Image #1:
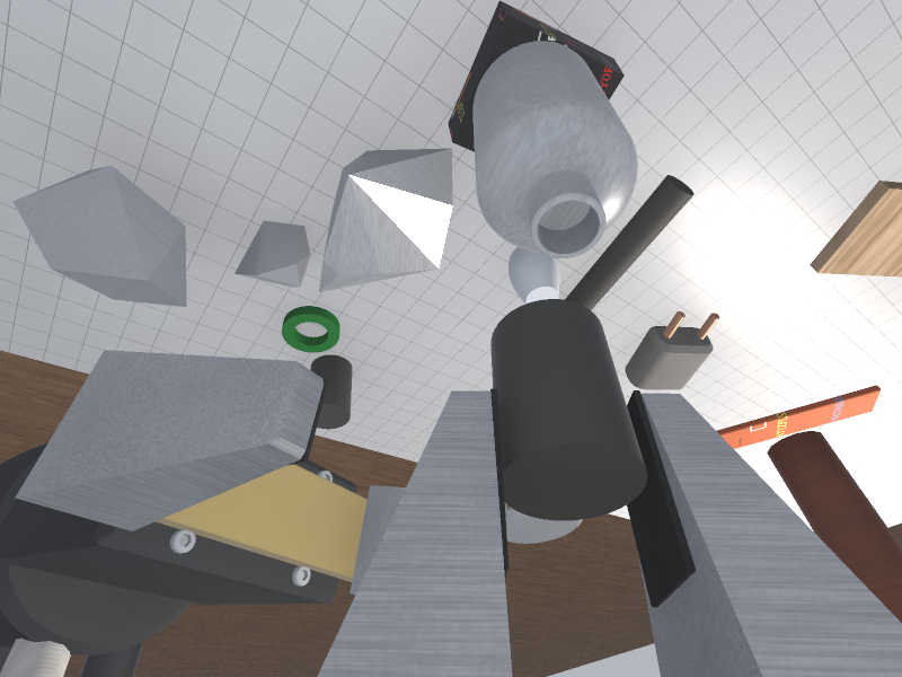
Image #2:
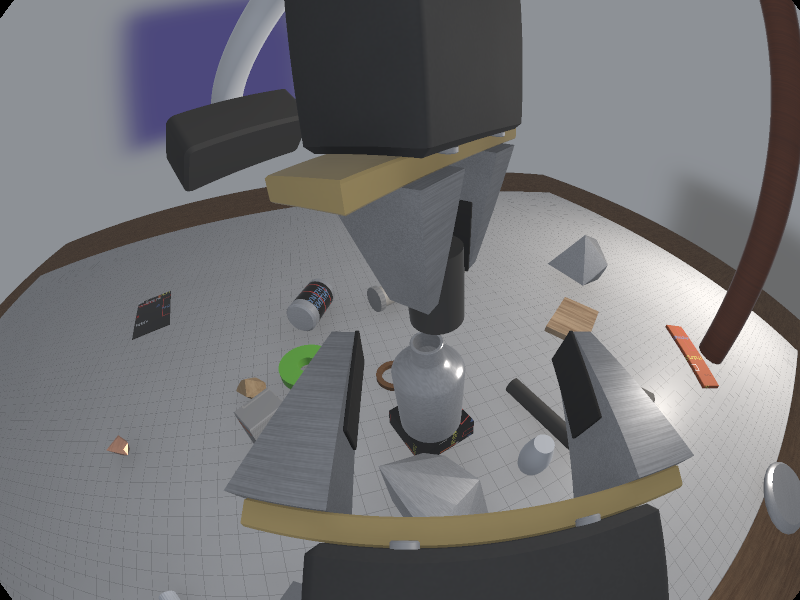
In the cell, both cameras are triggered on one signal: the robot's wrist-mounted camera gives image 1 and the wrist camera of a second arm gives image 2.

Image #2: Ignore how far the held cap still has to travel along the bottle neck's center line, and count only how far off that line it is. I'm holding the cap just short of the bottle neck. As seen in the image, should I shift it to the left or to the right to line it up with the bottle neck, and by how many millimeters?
To the left, 5.0 mm

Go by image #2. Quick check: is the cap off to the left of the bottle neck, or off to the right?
It's off to the right.

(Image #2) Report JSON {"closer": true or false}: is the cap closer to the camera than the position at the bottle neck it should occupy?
{"closer": true}
